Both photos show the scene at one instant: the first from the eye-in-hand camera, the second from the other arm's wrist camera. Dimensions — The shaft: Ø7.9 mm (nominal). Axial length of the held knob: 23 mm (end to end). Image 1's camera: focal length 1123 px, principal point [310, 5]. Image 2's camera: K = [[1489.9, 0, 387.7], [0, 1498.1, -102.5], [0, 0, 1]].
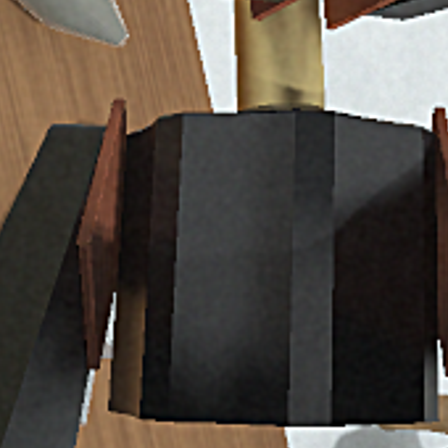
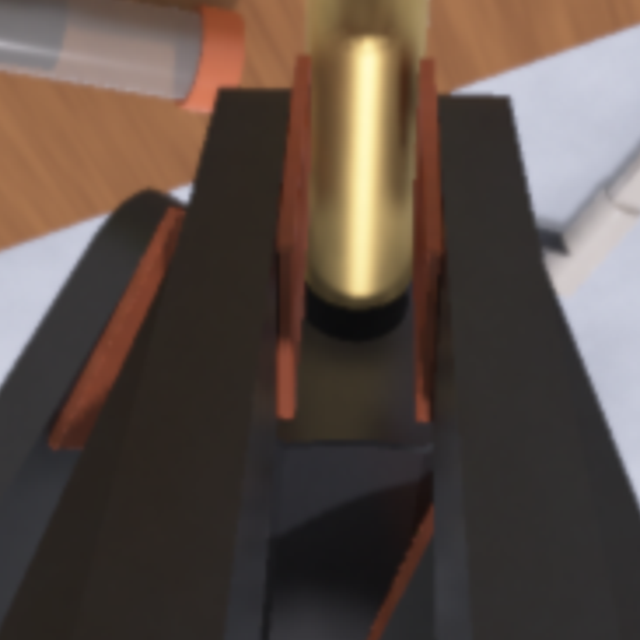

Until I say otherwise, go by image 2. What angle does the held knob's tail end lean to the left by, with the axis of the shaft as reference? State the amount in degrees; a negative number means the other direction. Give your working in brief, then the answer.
Leading end at [352, 297]
20 mm back along its center line: [332, 475]
If it were straight, that would be at [346, 485]
The difference has a component of 13.6 px to the left
At about 12.62 px/mm, that's 13.6 / 12.62 = 1.1 mm
Its tail end leans asin(1.1 / 20) = 3° that way, so its leading end points to the right
So: +3
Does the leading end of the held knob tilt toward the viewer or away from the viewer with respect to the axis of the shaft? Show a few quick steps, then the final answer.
Leading end at [352, 297]
20 mm back along its center line: [332, 475]
If it were straight, that would be at [346, 485]
The difference has a component of 9.1 px away from the viewer
At about 10.56 px/mm, that's 9.1 / 10.56 = 0.9 mm
Its tail end leans asin(0.9 / 20) = 3° that way, so its leading end points toward the viewer
So: toward
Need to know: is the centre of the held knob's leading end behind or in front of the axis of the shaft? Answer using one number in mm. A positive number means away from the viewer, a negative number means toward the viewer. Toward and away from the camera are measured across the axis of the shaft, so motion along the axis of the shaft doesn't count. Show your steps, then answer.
Image 2: leading end at [352, 297], shaft at [357, 267]
Image 1: leading end at [283, 137], shaft at [281, 112]
Let g be the gap along the axis, d the offset away from image 2's camera, and s the offset to the right in image 2
s ≈ -0.3 mm
In image 2 it looks 2.1 mm out along the axis: 0.73 g - 0.69 d = 2.1
In image 1 it looks 2.2 mm out along the axis: 0.98 g + 0.16 d + 0.11 s = 2.2
Solving: g = 2.4 mm, d = -0.5 mm
So: -0.5
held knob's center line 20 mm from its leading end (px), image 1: [277, 378]
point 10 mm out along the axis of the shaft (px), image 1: [286, 226]
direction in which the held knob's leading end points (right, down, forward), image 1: [0.02, -0.96, 0.28]
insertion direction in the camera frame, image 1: [-0.05, -0.96, 0.29]
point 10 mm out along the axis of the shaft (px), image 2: [354, 367]
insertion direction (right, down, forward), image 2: [0.04, -0.87, -0.49]
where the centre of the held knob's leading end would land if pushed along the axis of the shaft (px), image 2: [353, 273]
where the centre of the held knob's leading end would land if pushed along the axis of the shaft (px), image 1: [282, 111]
